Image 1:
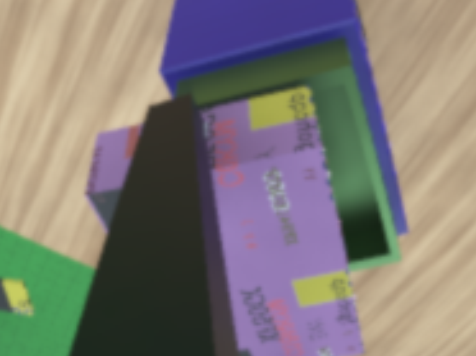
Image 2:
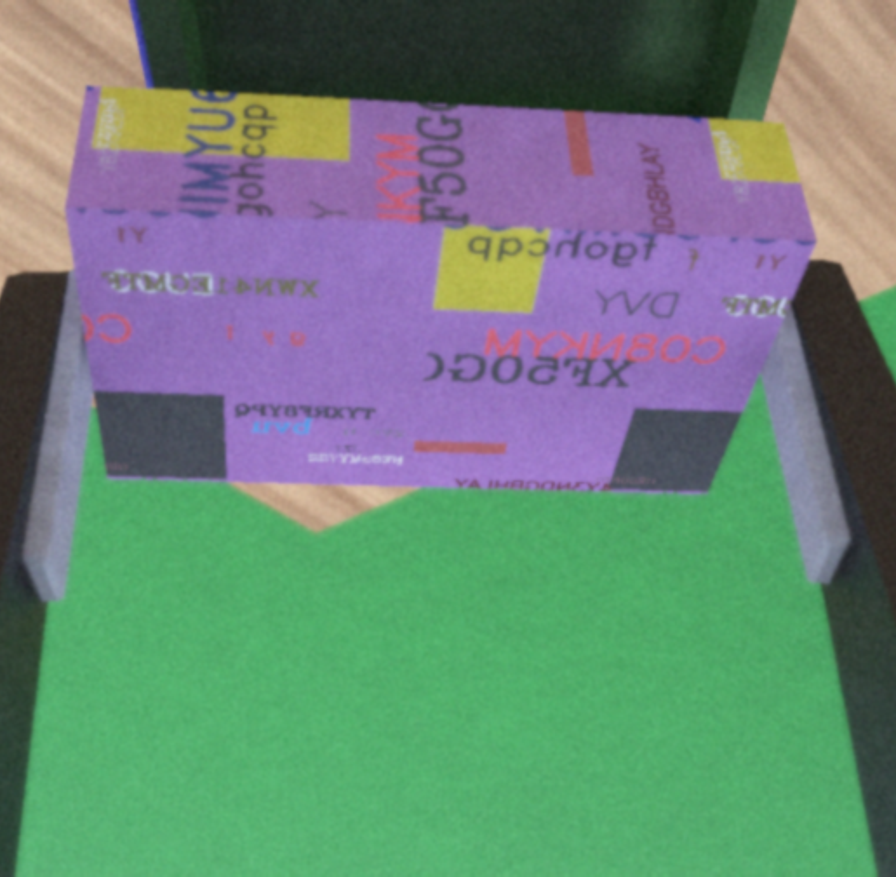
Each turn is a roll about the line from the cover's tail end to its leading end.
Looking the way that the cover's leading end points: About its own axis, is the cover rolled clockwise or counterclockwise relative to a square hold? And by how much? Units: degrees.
Clockwise, 4.7 degrees
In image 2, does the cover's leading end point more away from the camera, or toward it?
Away
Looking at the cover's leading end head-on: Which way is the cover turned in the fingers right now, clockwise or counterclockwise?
Counterclockwise
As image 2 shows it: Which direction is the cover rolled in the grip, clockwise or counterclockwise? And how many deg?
Clockwise, 4.7 degrees
